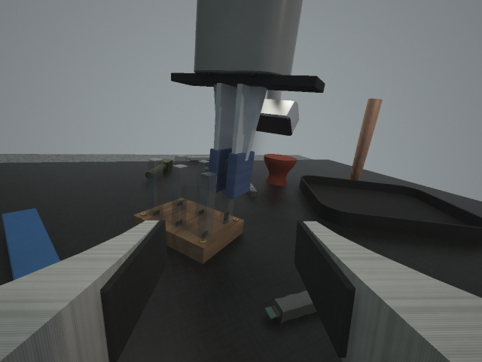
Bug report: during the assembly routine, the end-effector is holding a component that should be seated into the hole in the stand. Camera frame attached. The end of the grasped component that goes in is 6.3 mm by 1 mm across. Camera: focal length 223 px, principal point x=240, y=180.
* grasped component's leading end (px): x=225, y=222
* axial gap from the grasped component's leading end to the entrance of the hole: 0.2 mm
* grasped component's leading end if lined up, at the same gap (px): x=225, y=222
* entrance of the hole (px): x=225, y=222

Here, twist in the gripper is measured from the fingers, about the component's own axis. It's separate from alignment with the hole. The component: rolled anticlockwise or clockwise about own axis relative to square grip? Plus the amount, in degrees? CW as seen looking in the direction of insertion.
Unclear from this view: probably between 10.0° clockwise and 52.0° anticlockwise. I'd look again from closer, or from another side.

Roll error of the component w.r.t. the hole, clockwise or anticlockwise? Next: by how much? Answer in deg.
Hard to tell from this view: probably between 20.0° clockwise and 42.0° anticlockwise. A closer look or another angle would help.
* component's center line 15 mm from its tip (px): x=227, y=206
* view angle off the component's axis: 62.3°
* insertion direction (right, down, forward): [-0.10, 0.95, 0.29]

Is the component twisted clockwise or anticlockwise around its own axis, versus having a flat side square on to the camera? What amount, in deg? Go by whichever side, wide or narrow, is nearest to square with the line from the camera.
Can't tell exactly from this view: probably between 59.0° clockwise and 4.0° anticlockwise. A closer look or another angle would help.
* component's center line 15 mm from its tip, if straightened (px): x=227, y=206
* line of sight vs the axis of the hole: 62.5°
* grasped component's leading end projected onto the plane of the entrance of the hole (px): x=225, y=222
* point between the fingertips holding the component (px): x=229, y=190
